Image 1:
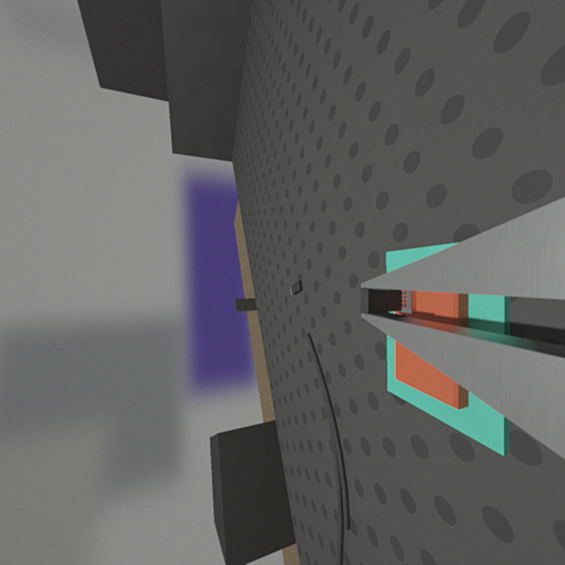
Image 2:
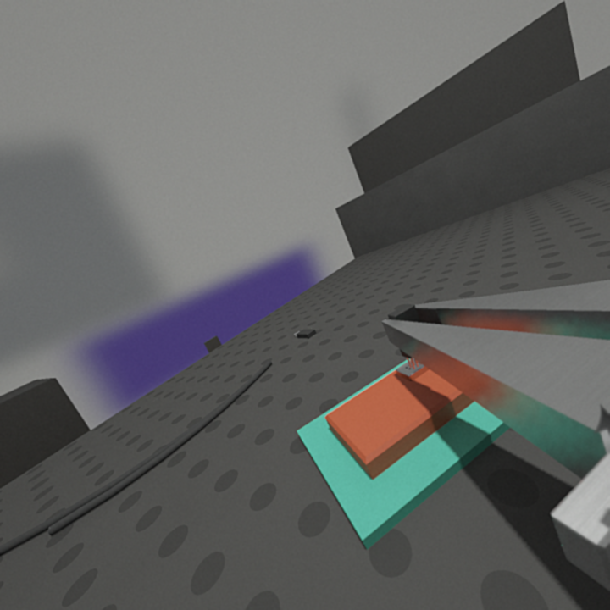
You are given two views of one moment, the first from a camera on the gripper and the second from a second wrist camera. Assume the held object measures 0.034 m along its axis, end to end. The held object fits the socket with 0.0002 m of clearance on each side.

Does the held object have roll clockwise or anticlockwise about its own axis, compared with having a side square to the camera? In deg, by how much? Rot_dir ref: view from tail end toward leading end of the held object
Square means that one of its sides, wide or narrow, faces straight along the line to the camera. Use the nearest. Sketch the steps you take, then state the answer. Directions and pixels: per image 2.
Across its leading end, its midline runs from [411, 368] to [426, 358]
Square to the camera, that would run from [409, 365] to [429, 361]
So it's rolled about 35° anticlockwise
Answer: Anticlockwise, 35°

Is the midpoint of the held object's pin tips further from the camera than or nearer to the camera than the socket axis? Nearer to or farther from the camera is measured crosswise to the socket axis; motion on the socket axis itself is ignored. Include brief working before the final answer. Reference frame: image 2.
Image 2: leading end at [419, 363], socket at [414, 363]
Image 1: leading end at [407, 298], socket at [403, 297]
Let g be the gap along the axis, d the offset away from image 2's camera, and s the offset to the right in image 2
s ≈ 2.2 mm
In image 2 it looks -0.5 mm out along the axis: 0.87 g + 0.49 d = -0.5
In image 1 it looks 0.9 mm across the axis (down is positive): -0.65 d - 0.76 s = 0.9
Solving: g = 1.7 mm, d = -4.0 mm
Answer: Nearer

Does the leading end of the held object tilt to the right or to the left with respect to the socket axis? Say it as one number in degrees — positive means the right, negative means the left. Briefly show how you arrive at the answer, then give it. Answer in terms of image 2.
Leading end at [419, 363]
30 mm back along its center line: [403, 316]
If it were straight, that would be at [401, 315]
The difference has a component of 1.4 px to the right
At about 1.96 px/mm, that's 1.4 / 1.96 = 0.7 mm
Its tail end leans asin(0.7 / 30) = 1° that way, so its leading end points to the left
Answer: -1
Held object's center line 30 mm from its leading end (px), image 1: [369, 301]
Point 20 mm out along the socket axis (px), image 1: [378, 298]
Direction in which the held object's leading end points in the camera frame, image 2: [0.38, 0.89, 0.23]
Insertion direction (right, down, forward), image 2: [0.40, 0.90, 0.19]
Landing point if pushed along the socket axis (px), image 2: [420, 366]
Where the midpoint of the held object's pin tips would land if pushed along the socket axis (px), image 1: [409, 298]
